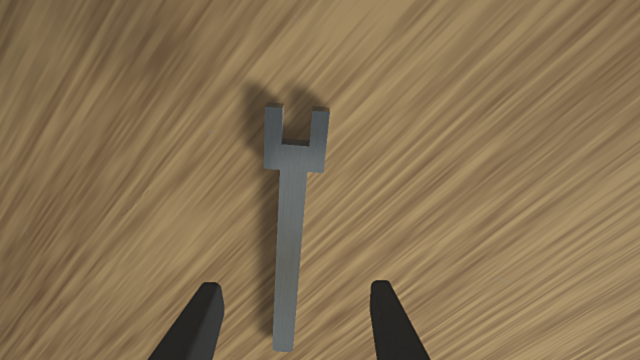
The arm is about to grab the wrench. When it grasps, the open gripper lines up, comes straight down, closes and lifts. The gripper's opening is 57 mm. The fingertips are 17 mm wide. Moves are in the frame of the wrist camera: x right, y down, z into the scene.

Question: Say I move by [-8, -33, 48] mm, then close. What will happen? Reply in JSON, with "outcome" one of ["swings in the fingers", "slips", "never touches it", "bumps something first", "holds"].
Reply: {"outcome": "holds"}

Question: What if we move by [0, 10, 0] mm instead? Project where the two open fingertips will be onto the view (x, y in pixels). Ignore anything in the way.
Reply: [223, 323] and [370, 322]

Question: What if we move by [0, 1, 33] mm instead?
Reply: [241, 277] and [360, 276]

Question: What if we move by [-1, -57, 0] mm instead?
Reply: [219, 150] and [366, 148]

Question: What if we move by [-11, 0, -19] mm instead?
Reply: [174, 315] and [344, 313]

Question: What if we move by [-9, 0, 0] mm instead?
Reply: [199, 297] and [346, 295]

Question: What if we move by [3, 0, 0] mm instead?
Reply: [230, 297] and [377, 295]

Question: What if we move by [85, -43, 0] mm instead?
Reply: [441, 186] and [588, 185]
